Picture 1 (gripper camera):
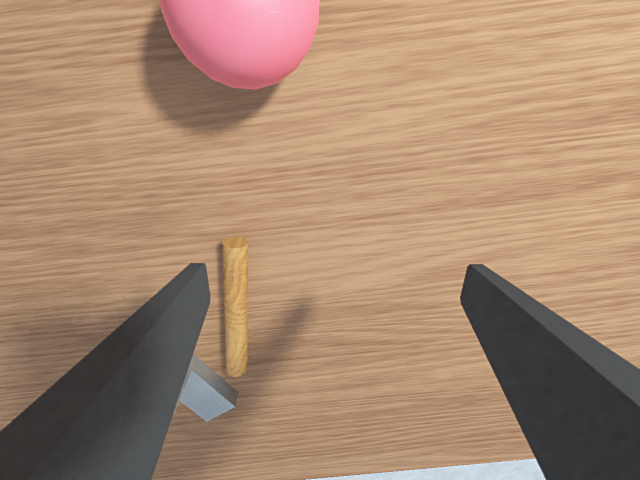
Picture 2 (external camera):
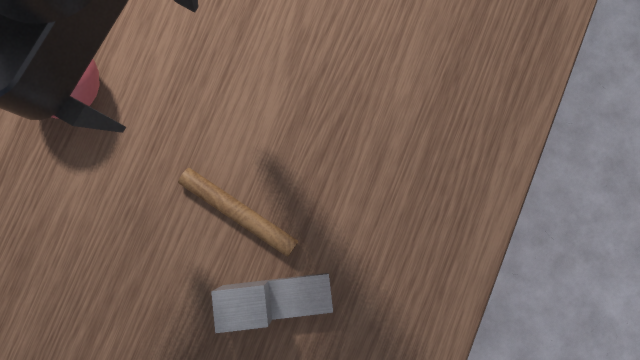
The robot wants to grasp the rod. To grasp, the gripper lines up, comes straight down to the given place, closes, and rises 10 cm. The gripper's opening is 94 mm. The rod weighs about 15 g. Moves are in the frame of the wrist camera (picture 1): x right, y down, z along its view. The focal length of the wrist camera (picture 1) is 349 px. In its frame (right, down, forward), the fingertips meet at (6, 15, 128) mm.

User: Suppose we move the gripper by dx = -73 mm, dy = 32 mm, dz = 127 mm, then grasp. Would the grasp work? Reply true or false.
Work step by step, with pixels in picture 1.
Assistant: Open fingertips: (164, 304) and (293, 304)
Their height above the table: 6 mm
Way in: clear.
The fingers overlap it by 10 mm from their tips.
Width at the pads: 16 mm
Once gripped, the pads press on it head-on.
Weight: about 15 g
Center of mass: (236, 311), 5 mm horizontally from the middle of where it's gripped
The pads can hold that.
Answer: true

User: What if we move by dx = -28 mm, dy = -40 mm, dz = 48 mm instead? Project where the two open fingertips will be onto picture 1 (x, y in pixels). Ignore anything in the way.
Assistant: (183, 189) and (370, 191)

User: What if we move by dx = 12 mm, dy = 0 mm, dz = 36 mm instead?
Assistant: (257, 272) and (456, 272)
